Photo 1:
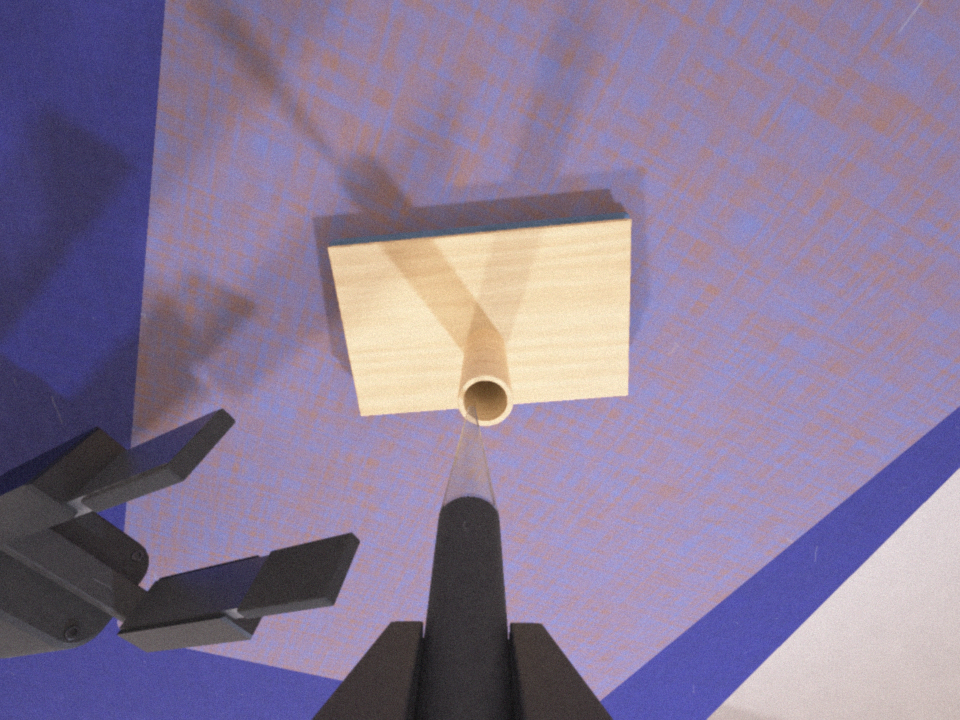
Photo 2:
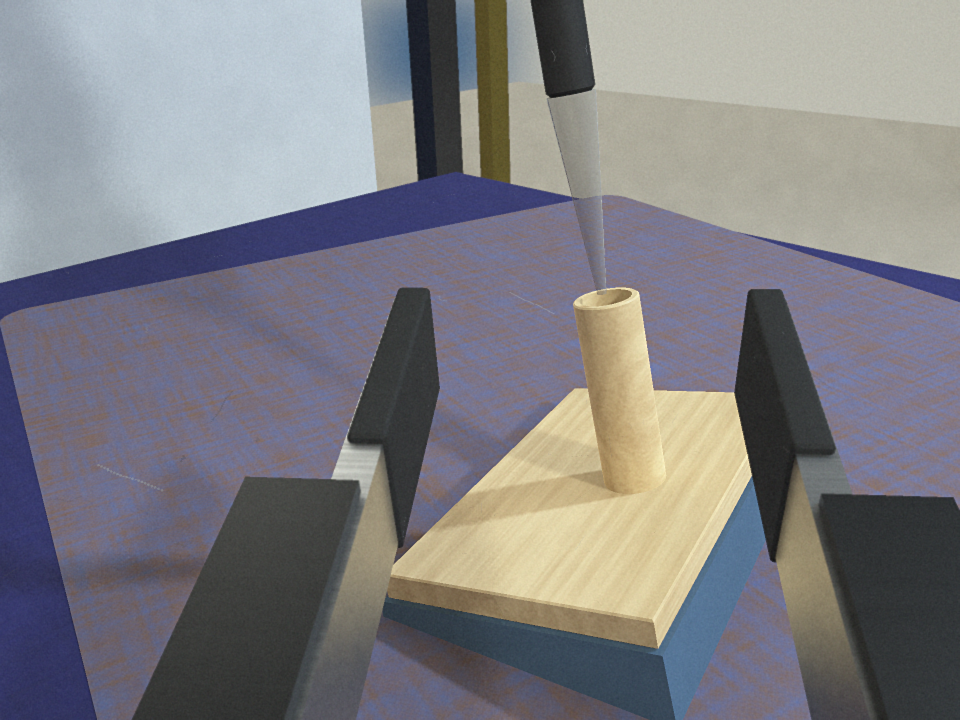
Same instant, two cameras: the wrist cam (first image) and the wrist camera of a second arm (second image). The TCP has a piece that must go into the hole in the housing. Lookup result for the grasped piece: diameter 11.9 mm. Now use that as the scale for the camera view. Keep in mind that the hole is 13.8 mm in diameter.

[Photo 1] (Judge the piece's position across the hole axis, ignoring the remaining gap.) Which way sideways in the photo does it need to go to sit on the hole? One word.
right

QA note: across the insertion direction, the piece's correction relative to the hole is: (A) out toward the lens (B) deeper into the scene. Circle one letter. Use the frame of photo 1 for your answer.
A

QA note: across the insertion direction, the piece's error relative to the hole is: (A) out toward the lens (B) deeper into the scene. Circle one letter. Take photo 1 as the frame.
B

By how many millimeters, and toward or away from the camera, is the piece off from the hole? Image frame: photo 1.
1.7 mm away from the camera.
